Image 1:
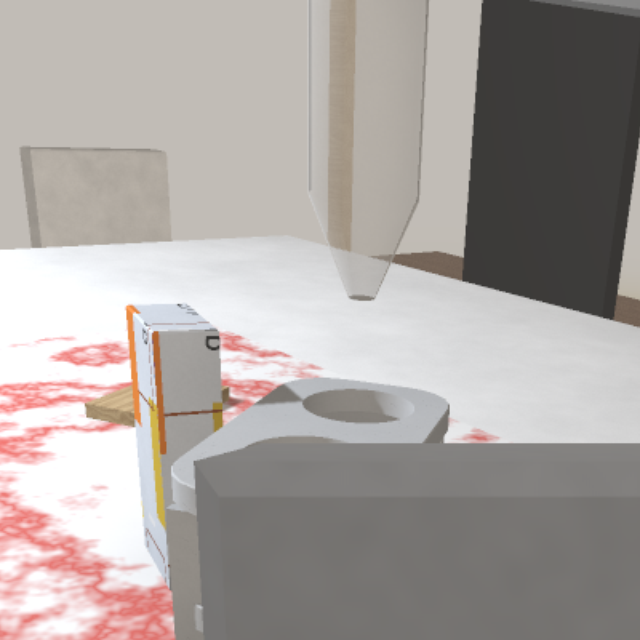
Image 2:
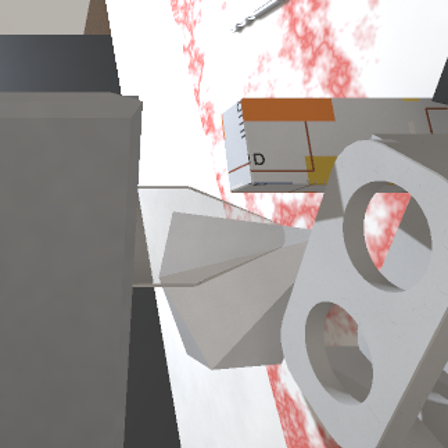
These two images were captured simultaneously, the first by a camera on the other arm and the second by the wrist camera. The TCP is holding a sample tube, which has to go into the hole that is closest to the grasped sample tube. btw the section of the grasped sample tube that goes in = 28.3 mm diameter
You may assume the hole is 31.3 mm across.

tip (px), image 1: (361, 298)
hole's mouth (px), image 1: (359, 405)
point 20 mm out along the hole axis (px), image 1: (360, 334)
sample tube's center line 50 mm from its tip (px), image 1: (366, 89)
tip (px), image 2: (278, 235)
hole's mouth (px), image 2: (382, 235)
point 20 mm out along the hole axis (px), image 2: (311, 235)
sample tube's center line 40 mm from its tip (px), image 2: (137, 235)
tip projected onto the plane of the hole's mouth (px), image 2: (381, 235)
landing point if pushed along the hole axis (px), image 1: (358, 405)

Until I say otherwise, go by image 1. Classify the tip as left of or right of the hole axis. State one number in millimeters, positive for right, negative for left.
0

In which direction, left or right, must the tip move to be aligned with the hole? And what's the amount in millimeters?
0 mm

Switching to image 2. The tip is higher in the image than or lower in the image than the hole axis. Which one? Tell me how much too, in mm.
0 mm
